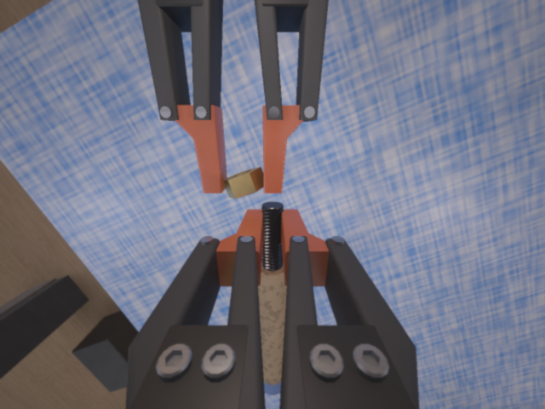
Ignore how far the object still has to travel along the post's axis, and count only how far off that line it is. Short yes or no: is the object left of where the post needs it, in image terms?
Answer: Yes
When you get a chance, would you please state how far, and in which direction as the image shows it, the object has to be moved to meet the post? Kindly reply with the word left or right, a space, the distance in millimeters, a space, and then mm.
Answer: right 12.7 mm
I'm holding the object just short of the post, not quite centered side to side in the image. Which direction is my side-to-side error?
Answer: Leftward.
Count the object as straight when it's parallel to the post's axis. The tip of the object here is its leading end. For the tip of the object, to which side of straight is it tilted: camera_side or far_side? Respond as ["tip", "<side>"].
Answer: ["tip", "camera_side"]
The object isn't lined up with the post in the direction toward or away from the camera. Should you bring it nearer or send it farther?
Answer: Nearer
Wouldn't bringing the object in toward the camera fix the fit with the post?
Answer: Yes
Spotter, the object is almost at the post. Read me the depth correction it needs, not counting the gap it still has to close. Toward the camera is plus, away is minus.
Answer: +6.8 mm
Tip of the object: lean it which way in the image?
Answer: Left
